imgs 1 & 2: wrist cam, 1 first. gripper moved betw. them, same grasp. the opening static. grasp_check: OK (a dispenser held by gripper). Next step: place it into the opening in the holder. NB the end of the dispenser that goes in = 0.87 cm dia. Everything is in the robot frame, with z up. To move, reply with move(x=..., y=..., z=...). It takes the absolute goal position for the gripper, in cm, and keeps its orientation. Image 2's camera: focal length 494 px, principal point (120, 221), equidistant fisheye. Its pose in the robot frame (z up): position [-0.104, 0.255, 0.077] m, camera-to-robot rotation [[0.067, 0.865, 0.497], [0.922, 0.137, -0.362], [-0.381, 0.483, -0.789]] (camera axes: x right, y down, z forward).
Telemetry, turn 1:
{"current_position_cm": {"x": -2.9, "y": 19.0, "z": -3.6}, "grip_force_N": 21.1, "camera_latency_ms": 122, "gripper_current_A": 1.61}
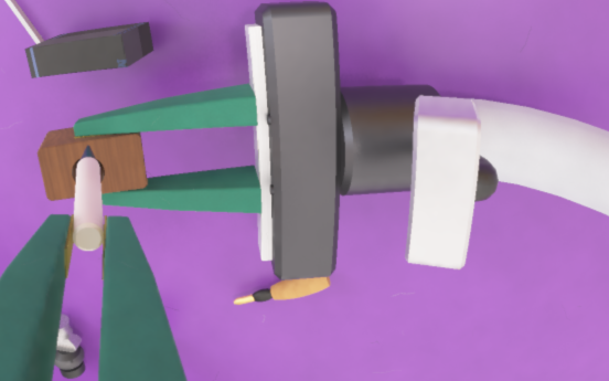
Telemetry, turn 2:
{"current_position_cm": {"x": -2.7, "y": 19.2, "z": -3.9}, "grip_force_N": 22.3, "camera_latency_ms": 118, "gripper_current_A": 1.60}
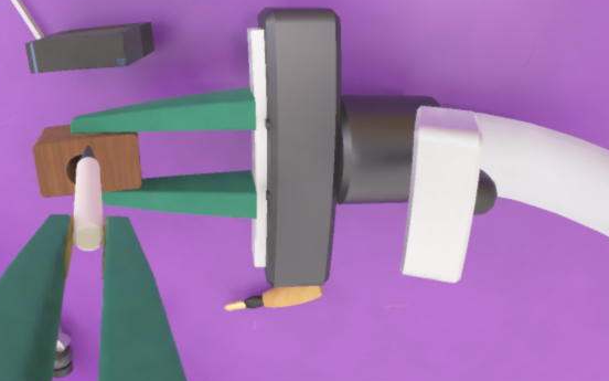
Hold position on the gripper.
move(x=-2.7, y=19.2, z=-3.9)
